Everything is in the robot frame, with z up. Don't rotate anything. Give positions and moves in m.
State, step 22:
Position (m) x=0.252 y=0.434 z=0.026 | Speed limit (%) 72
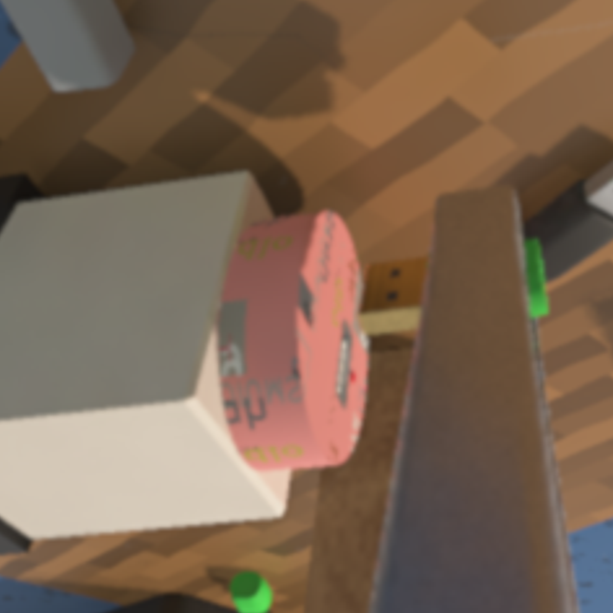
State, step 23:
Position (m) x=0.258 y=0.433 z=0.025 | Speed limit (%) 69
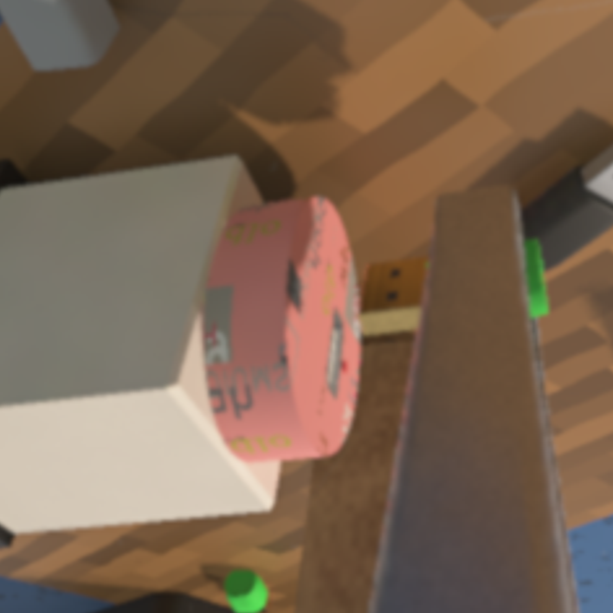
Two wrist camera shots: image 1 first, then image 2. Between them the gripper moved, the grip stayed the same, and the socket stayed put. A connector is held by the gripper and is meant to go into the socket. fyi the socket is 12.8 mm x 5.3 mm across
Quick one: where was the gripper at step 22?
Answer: x=0.252 y=0.434 z=0.026

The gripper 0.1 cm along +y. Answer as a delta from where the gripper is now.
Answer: x=0.000 y=0.001 z=0.000
